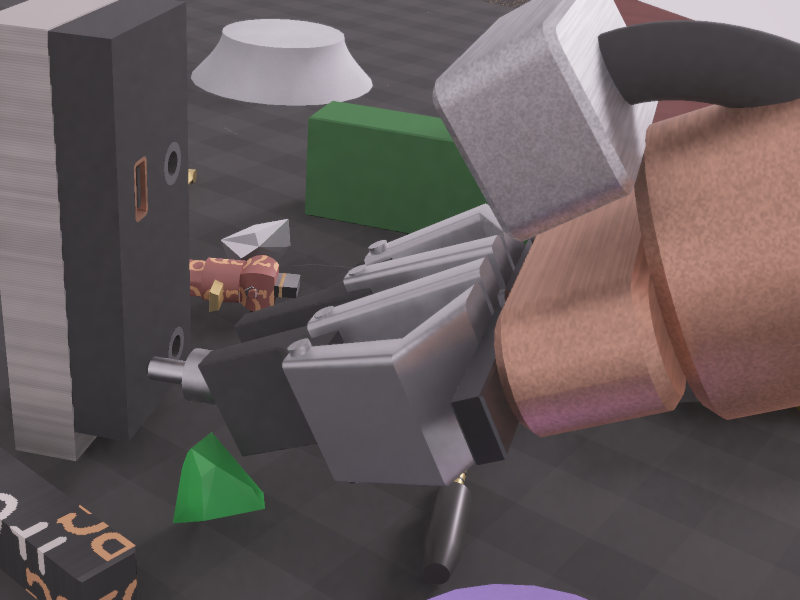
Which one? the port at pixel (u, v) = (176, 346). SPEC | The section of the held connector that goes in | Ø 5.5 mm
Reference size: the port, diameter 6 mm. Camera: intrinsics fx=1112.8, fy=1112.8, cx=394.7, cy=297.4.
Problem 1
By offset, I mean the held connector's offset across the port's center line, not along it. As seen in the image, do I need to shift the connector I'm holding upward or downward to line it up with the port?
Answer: upward
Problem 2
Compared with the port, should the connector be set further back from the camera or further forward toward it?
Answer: Further back
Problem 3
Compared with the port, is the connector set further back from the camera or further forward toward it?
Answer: Further forward
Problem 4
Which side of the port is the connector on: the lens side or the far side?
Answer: the lens side
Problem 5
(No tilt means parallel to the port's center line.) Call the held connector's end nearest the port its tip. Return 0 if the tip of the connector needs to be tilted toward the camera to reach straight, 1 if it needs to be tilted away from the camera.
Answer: 0
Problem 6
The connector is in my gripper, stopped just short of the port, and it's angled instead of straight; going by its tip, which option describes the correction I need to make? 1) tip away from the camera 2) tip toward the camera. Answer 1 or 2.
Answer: 2
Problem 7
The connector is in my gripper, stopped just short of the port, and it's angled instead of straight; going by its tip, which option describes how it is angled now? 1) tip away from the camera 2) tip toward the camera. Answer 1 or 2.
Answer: 1
